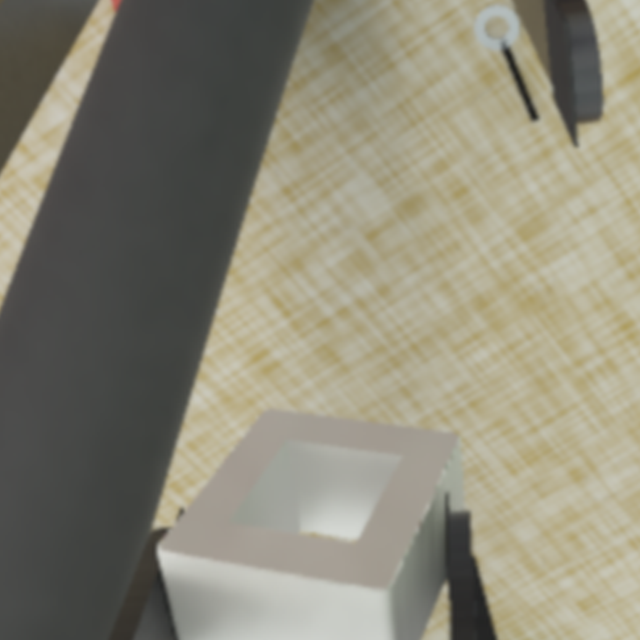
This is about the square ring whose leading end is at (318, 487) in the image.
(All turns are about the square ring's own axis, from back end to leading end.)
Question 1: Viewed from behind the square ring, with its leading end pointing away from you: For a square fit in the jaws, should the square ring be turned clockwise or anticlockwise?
Clockwise

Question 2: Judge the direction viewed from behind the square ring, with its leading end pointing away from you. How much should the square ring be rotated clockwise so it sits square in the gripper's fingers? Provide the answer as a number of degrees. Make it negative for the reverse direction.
17

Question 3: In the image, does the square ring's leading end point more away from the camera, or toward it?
Toward

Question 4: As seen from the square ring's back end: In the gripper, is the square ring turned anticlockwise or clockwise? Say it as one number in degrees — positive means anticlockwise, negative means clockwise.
17
